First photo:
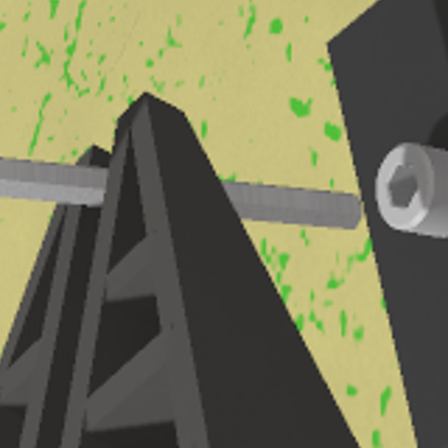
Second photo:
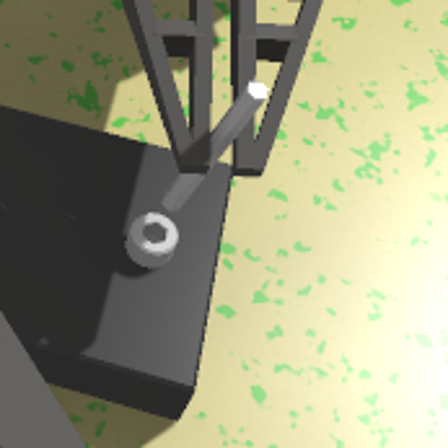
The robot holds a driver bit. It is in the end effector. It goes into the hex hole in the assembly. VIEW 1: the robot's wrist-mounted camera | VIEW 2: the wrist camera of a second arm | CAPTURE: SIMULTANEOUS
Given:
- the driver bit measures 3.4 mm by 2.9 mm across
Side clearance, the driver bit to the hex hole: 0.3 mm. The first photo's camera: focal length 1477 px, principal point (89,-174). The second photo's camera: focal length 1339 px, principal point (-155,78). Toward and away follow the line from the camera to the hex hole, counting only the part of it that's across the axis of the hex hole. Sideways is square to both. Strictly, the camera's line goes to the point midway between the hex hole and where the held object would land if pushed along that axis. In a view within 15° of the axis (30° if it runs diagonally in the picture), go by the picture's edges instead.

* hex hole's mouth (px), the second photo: (154,232)
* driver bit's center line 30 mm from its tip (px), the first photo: (32,180)
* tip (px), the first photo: (354,211)
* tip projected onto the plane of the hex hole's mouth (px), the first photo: (401,220)
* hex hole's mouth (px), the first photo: (401,185)
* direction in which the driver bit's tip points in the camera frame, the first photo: [0.93, 0.17, 0.33]
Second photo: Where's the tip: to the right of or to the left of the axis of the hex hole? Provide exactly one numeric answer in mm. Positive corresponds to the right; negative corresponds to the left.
+0.6
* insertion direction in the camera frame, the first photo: [0.86, 0.26, 0.43]
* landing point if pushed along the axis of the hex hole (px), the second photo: (164,219)
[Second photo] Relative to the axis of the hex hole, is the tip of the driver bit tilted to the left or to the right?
left
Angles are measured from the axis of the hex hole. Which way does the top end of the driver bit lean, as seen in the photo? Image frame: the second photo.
Right
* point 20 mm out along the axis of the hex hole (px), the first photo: (218,149)
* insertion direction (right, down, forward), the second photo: [0.00, 0.57, 0.82]
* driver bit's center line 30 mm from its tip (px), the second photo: (243,109)
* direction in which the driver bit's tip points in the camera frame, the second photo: [-0.14, 0.53, 0.84]
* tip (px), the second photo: (170,203)
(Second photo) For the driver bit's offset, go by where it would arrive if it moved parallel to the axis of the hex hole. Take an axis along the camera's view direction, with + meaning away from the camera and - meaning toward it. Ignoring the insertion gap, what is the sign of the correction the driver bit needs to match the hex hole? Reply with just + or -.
-
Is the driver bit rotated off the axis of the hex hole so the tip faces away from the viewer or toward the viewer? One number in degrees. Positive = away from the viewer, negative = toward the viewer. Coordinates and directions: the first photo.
-7
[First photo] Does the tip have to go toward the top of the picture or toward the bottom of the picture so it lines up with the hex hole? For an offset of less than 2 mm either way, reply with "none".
up
